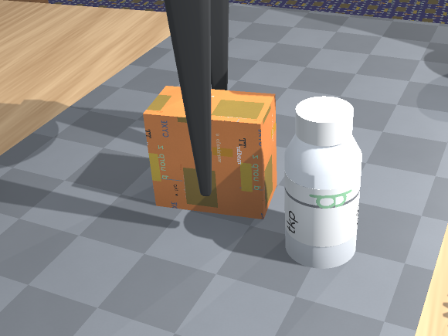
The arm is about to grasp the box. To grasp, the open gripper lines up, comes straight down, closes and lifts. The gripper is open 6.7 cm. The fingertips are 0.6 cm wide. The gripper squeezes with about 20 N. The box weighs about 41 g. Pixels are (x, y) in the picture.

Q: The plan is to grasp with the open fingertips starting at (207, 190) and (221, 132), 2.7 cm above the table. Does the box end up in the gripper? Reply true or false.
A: true
